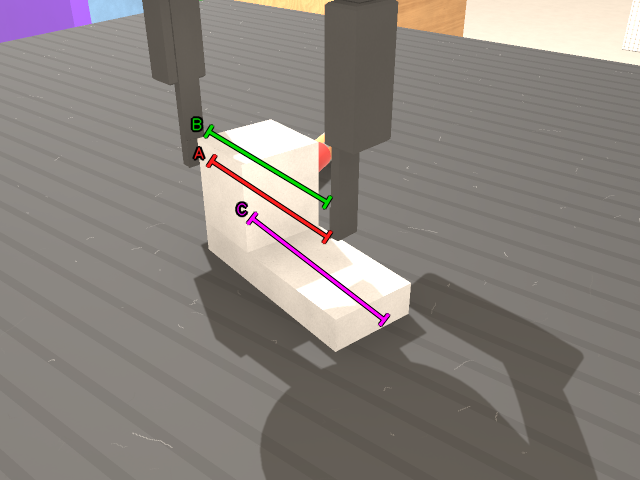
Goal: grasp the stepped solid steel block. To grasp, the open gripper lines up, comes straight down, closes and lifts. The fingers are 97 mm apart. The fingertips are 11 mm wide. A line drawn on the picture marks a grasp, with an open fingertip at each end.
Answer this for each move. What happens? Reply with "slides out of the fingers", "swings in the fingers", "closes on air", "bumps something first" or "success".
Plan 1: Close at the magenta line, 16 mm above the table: bumps something first
